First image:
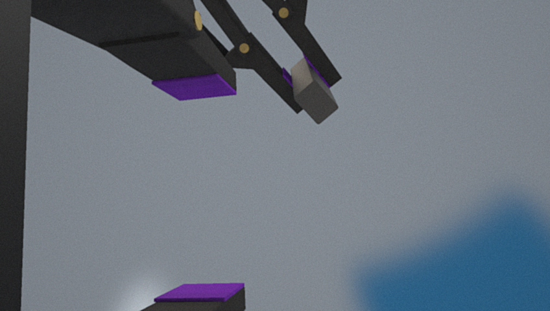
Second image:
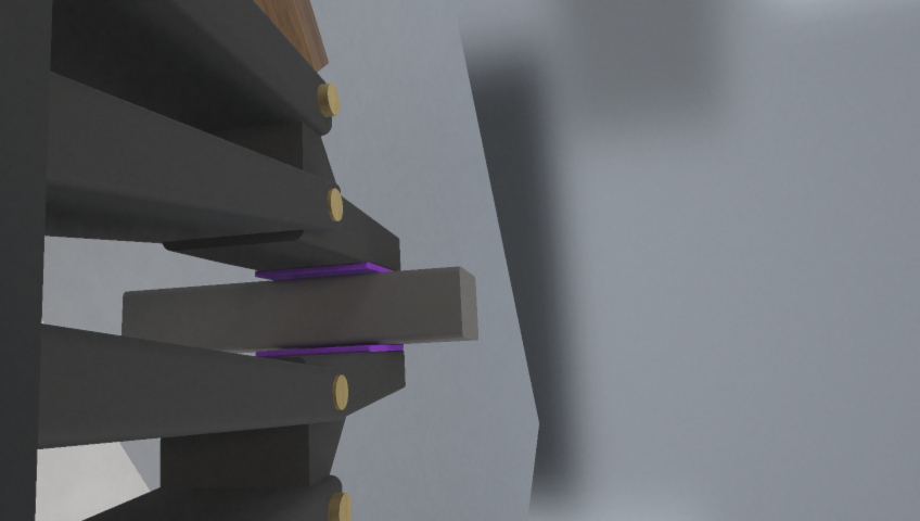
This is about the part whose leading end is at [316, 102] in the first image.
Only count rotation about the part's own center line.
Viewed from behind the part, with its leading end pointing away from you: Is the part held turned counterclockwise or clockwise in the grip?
Clockwise
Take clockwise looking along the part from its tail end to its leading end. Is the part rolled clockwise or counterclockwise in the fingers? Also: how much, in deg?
Clockwise, 2°
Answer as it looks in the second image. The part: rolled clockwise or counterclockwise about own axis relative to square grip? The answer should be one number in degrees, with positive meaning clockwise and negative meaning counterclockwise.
2
